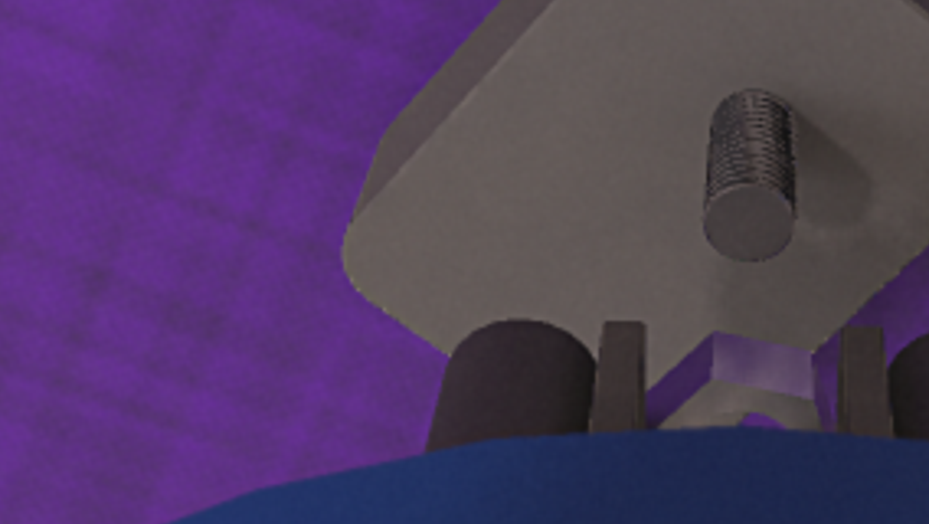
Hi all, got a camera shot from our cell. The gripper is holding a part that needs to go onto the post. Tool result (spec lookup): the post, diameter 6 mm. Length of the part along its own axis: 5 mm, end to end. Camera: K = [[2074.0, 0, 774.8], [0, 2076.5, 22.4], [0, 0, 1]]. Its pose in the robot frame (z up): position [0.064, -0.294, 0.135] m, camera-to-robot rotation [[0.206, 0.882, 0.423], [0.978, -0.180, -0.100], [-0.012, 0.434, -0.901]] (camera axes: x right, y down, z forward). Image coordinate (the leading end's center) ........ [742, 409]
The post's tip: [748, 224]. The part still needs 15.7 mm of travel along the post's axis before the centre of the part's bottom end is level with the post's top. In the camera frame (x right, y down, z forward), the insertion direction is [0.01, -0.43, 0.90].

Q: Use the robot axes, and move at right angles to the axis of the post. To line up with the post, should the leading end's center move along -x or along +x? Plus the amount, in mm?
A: -x, 2.5 mm
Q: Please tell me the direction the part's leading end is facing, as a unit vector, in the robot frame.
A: [0.04, -0.03, -1.00]
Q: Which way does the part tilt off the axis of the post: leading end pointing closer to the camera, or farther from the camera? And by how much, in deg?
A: farther, 2.6°
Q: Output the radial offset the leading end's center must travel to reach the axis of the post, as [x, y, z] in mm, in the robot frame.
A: [-2.5, 0.5, 0.0]
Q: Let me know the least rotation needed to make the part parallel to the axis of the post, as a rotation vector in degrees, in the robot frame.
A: [1, 2, 0]
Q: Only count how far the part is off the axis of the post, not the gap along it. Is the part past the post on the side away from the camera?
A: Yes
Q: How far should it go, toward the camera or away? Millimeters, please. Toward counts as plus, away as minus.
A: +2.6 mm
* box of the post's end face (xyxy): [702, 184, 795, 263]
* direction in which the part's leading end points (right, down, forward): [0.00, -0.39, 0.92]
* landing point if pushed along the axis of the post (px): [749, 259]
